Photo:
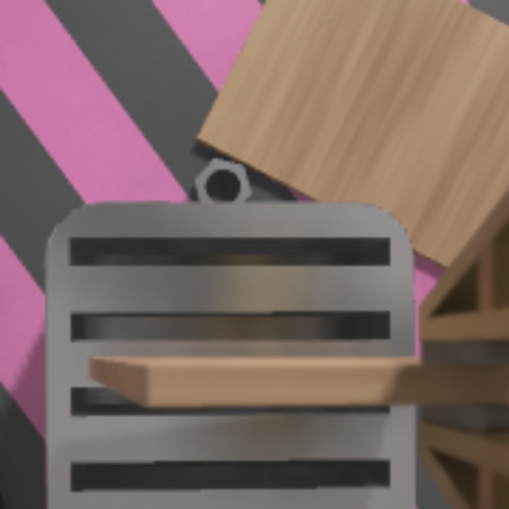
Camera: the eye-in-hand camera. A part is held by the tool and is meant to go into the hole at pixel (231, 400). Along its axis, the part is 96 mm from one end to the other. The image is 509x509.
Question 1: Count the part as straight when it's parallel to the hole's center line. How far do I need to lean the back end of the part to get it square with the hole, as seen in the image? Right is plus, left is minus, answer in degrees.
-7°
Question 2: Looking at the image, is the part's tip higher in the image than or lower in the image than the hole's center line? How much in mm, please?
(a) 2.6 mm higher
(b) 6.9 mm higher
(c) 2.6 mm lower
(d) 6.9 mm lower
b
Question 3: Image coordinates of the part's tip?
(255, 367)
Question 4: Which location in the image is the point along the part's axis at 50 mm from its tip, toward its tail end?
(333, 373)
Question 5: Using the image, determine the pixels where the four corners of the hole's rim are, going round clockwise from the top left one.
(70, 387), (390, 385), (390, 413), (70, 416)
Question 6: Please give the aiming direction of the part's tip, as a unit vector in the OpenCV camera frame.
[-0.18, 0.00, 0.98]
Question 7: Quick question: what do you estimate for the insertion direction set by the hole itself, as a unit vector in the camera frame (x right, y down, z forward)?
[-0.05, -0.01, 1.00]
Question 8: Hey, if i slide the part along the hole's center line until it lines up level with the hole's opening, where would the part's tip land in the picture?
(250, 365)
